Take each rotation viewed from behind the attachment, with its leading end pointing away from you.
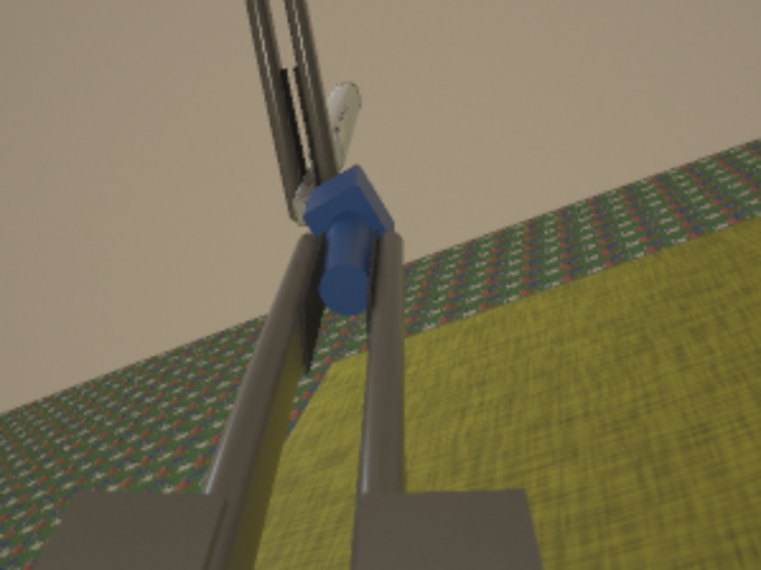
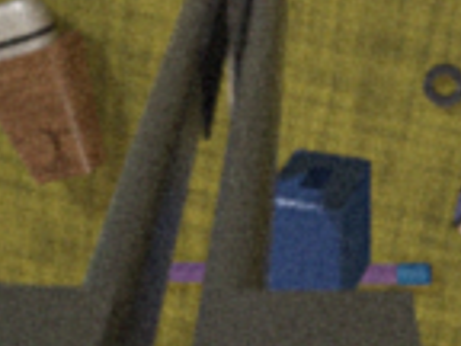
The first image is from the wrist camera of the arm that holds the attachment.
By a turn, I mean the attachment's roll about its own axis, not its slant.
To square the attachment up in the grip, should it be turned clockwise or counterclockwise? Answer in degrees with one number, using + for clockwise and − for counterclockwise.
28
